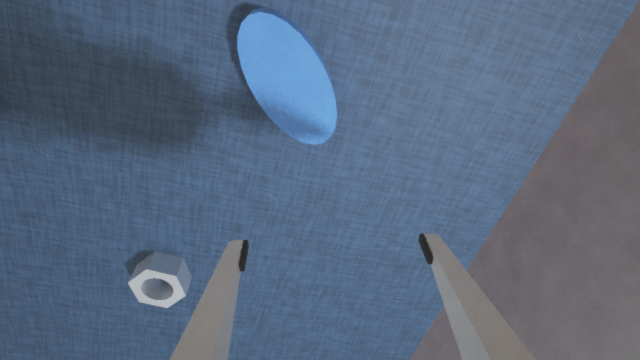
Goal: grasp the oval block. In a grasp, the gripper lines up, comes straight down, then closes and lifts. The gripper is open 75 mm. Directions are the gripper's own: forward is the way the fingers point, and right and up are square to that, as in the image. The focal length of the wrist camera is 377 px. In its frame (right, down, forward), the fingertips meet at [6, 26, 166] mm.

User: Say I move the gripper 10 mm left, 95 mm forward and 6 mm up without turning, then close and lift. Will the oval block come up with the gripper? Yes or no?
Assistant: No

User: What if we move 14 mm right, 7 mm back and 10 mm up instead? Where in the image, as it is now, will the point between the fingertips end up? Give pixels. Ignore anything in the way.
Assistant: [370, 230]

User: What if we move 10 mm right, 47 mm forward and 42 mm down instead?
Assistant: [344, 240]

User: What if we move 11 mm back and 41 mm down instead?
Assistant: [335, 321]

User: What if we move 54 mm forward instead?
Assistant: [327, 176]

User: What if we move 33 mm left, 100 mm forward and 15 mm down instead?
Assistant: [275, 162]

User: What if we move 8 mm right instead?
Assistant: [351, 239]

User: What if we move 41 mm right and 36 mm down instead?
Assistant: [417, 292]

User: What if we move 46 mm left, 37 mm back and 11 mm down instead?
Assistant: [217, 332]
